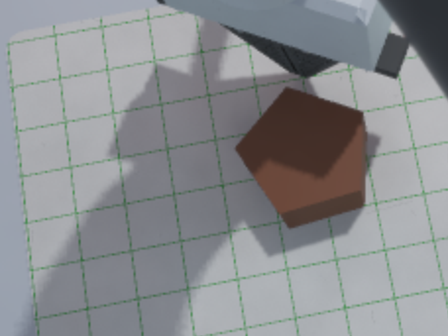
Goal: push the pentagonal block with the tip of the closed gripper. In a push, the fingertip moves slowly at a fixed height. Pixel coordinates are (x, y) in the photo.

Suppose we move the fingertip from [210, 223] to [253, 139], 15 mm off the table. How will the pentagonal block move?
It slides, and turns clockwise by about 30° (seen from above).
